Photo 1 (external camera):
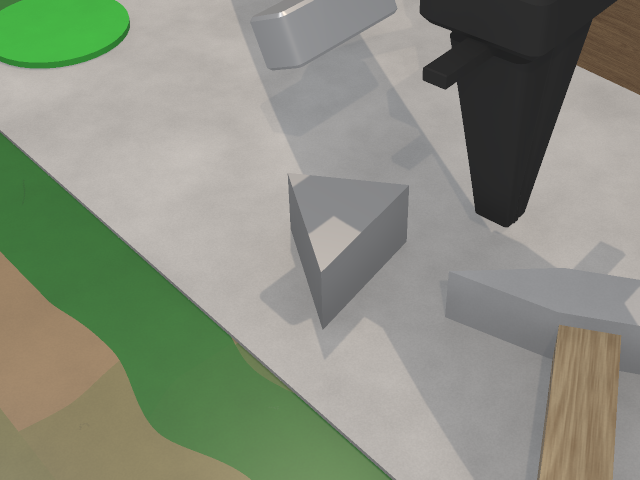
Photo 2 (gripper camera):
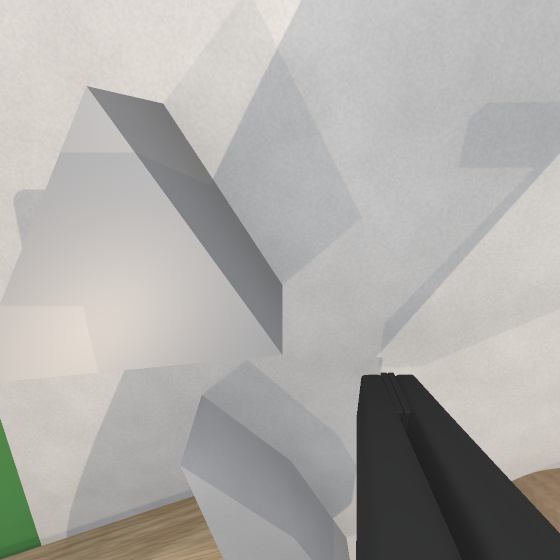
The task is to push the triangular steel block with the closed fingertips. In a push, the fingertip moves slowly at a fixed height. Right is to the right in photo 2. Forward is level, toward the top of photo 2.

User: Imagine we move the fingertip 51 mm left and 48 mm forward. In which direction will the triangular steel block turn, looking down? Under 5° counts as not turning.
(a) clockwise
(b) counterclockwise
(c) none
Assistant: b

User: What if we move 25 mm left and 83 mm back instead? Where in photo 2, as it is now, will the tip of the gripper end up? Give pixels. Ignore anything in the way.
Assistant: (292, 552)

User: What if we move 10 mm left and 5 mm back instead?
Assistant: (346, 407)
